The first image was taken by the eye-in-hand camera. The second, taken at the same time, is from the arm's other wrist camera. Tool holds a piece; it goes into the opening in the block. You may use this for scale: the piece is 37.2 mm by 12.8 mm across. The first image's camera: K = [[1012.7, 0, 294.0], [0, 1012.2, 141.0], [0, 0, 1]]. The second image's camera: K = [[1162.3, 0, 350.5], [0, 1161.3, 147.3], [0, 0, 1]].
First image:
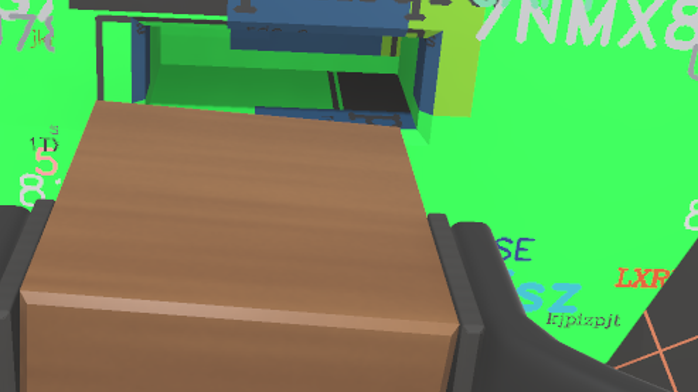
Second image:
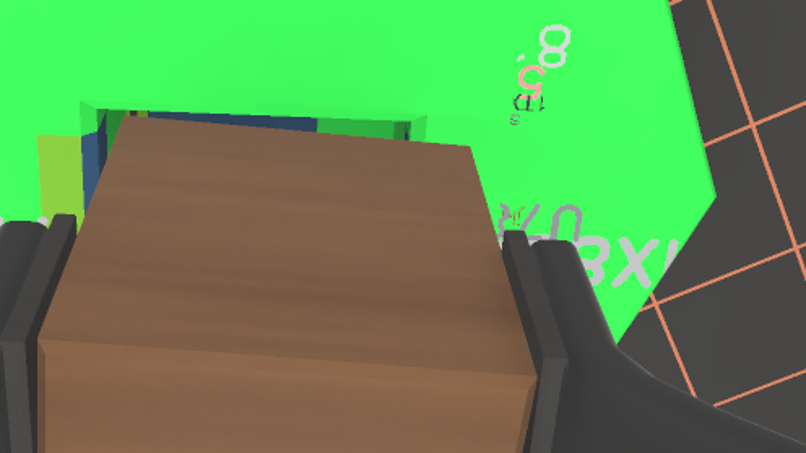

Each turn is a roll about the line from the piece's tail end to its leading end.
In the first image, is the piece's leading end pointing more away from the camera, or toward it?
Away

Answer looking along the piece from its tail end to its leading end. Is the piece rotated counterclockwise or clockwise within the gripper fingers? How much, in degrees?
Clockwise, 3°
